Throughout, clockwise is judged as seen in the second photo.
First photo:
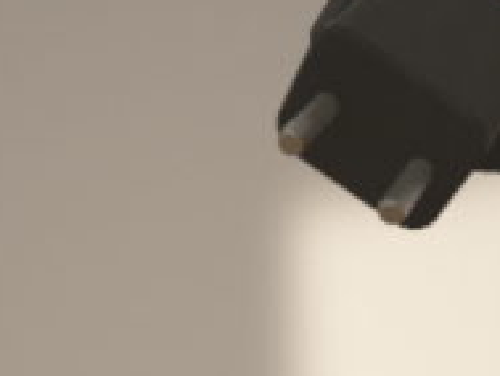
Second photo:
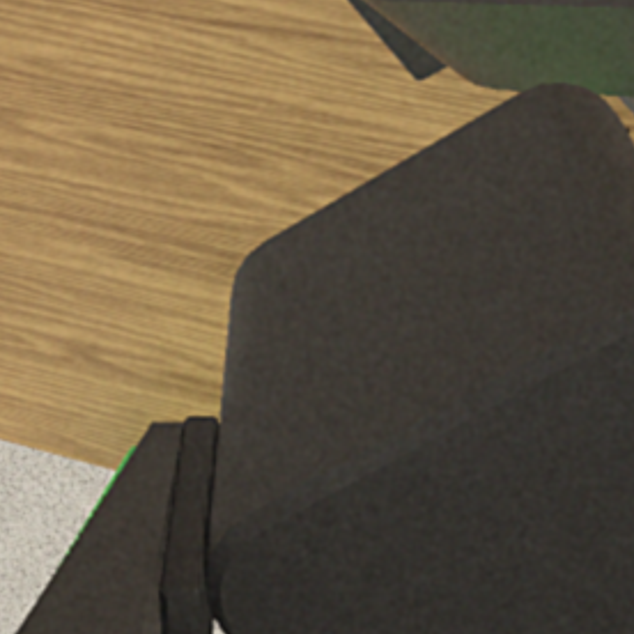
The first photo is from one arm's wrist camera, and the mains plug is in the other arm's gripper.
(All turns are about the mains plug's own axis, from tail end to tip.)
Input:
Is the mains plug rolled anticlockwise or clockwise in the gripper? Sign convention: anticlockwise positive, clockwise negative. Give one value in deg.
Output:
31

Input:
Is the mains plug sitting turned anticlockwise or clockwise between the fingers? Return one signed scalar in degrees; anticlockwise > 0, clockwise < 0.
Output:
31
